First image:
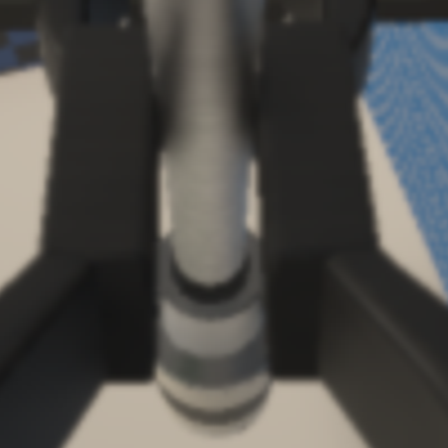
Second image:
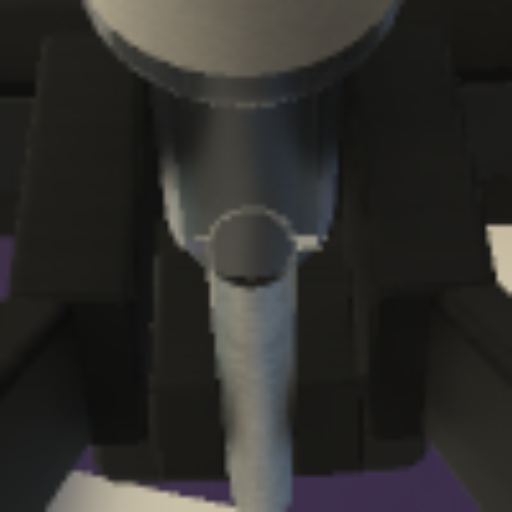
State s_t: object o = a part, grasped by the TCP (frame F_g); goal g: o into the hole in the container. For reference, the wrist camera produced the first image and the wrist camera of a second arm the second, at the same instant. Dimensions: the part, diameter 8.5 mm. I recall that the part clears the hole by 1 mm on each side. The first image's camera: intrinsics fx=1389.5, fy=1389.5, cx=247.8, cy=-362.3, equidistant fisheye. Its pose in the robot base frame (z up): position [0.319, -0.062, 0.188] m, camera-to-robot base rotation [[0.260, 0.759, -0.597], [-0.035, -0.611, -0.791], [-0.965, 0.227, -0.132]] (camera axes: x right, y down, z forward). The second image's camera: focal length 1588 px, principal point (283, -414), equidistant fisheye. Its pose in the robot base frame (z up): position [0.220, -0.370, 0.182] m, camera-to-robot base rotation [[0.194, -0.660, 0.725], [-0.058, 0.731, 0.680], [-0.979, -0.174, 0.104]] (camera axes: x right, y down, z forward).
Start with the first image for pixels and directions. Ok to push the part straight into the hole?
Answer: Yes. It's lined up and straight, so slide it straight in.
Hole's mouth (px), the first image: (210, 266)
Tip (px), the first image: (209, 250)
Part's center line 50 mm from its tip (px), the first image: (206, 121)
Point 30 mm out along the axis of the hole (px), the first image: (207, 207)
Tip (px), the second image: (251, 247)
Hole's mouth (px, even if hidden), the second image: (249, 203)
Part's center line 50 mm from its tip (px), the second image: (258, 411)
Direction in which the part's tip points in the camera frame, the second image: [0.00, -0.74, -0.67]
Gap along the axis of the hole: 10.1 mm
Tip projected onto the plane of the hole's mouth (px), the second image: (249, 201)
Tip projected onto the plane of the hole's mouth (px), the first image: (210, 268)
